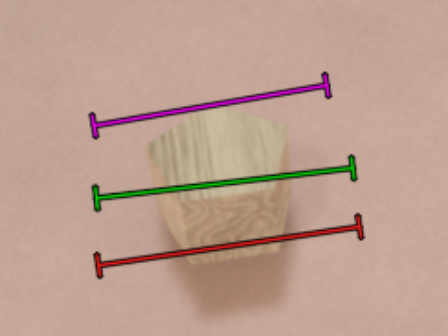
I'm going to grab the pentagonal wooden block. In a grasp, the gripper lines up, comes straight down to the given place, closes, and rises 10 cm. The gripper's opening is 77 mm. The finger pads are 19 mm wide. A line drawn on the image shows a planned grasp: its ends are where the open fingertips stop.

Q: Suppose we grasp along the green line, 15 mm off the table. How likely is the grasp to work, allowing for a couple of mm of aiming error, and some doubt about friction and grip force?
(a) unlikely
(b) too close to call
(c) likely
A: c
